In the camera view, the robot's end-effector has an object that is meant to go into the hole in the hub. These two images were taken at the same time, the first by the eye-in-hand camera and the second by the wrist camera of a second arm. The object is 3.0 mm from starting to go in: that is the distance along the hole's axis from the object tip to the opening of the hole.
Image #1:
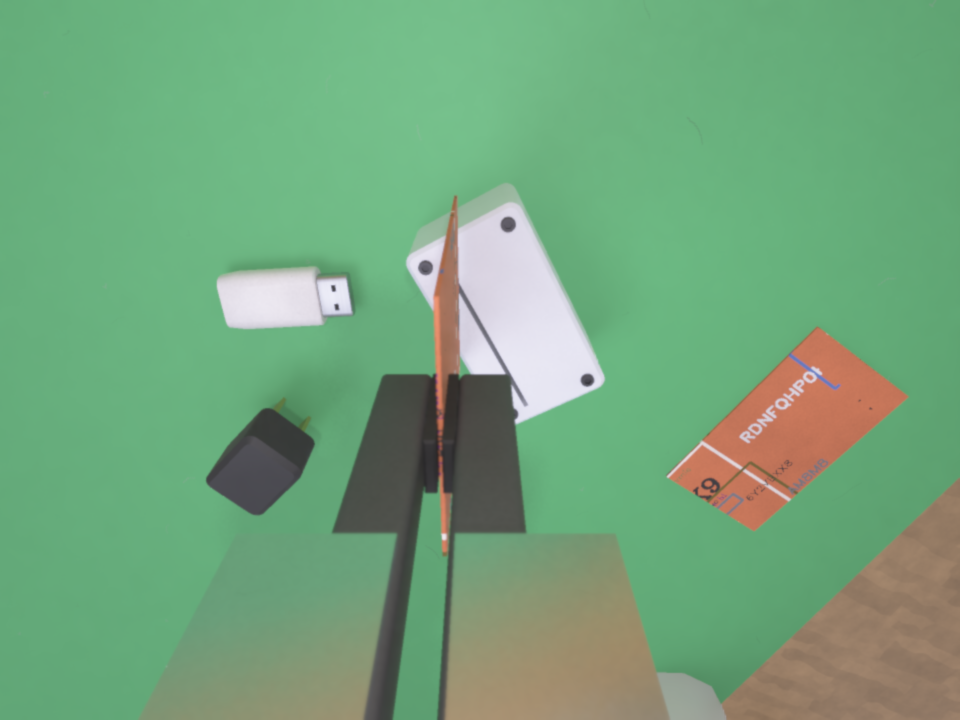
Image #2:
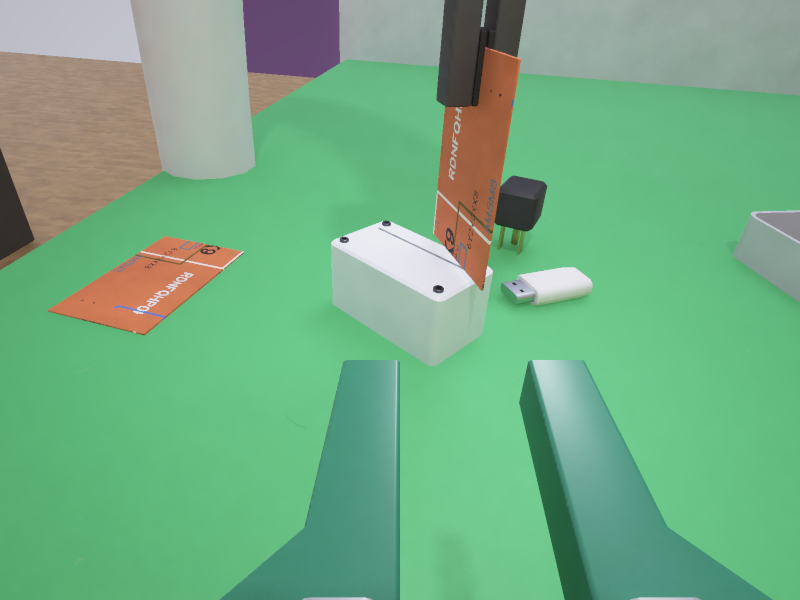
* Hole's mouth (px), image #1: (489, 341)
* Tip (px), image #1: (457, 285)
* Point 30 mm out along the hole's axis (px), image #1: (491, 385)
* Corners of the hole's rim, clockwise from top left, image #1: (447, 273), (452, 271), (527, 403), (523, 405)
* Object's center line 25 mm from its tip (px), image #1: (454, 315)
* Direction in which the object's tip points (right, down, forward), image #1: [0.00, -0.43, 0.90]
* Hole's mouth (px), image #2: (418, 247)
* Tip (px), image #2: (455, 259)
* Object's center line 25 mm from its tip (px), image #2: (462, 207)
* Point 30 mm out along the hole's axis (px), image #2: (423, 186)
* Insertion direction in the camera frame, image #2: [-0.05, 0.84, 0.55]
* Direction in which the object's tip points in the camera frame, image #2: [-0.05, 0.84, 0.55]
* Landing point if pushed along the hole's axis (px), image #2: (455, 265)
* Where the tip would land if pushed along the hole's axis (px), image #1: (457, 282)

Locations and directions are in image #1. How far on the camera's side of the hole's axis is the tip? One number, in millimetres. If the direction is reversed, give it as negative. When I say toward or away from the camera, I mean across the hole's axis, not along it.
20.0

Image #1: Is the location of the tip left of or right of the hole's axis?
Left

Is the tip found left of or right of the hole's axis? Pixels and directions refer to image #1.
Left

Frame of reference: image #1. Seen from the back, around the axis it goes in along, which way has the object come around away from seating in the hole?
Clockwise
